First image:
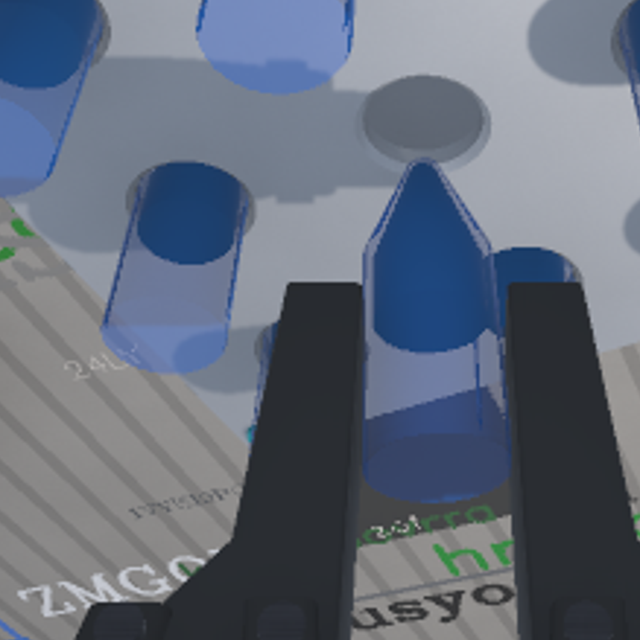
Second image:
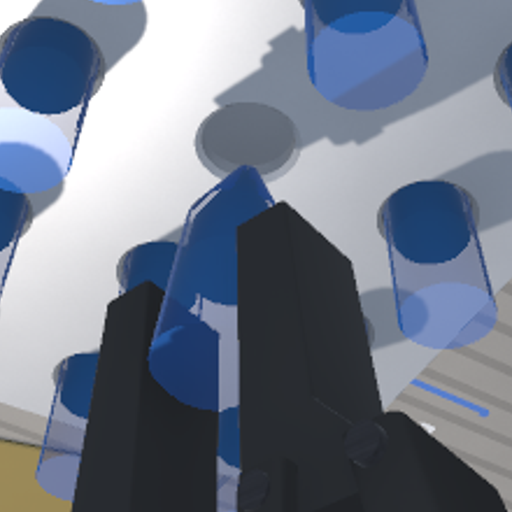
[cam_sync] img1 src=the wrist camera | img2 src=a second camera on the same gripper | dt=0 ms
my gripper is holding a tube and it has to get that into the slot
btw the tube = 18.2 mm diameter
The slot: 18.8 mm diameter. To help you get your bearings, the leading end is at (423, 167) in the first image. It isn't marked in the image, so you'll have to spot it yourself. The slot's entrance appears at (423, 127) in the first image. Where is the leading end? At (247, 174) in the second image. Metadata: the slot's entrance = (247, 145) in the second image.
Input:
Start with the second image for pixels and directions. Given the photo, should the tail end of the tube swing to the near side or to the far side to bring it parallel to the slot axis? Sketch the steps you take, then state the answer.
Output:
If it were straight, the tube would be seen about 41° from end-on
It's seen about 38° from end-on
Its tail end leans 41 - 38 = 3° to the near side, so its leading end points to the far side
Final answer: Far side
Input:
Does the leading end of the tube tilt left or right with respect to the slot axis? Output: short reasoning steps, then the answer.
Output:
Leading end at (247, 174)
30 mm back along its center line: (225, 285)
If it were straight, that would be at (242, 294)
The difference has a component of 17.5 px left
At about 6.12 px/mm, that's 17.5 / 6.12 = 2.9 mm
Its tail end leans asin(2.9 / 30) = 6° that way, so its leading end points right
Final answer: Right
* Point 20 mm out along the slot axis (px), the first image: (424, 221)
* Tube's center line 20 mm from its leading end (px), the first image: (428, 279)
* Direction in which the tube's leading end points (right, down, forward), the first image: [-0.05, -0.70, 0.71]
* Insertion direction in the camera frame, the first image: [-0.01, -0.62, 0.78]
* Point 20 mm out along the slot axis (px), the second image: (245, 214)
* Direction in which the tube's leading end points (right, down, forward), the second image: [0.14, -0.50, 0.86]
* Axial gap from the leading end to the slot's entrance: 8.9 mm
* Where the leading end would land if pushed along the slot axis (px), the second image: (248, 144)
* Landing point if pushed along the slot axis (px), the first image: (422, 127)
